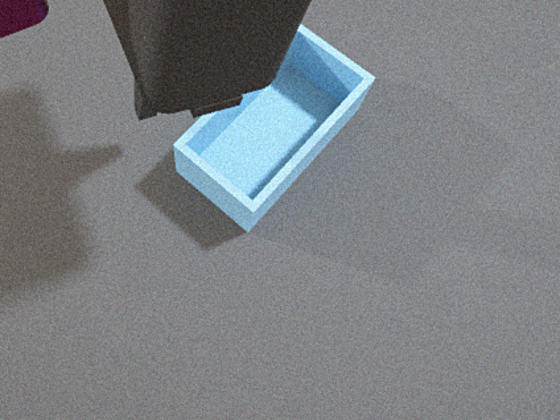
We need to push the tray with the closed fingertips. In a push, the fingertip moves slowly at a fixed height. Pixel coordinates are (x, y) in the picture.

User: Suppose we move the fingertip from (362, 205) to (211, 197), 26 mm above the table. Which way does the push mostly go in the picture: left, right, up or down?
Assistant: left

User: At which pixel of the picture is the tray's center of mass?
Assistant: (271, 129)

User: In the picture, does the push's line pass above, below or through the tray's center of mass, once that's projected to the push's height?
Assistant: Below it

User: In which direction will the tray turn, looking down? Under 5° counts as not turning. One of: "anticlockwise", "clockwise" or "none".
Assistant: clockwise
